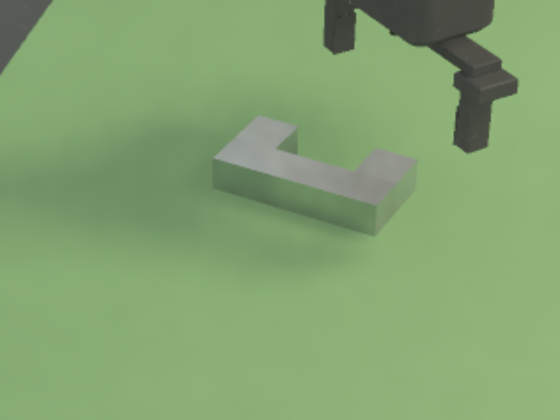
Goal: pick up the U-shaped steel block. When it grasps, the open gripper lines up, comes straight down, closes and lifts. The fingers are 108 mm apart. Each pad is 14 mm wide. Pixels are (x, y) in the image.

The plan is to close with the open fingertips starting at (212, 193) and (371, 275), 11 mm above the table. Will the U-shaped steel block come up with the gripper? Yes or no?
No
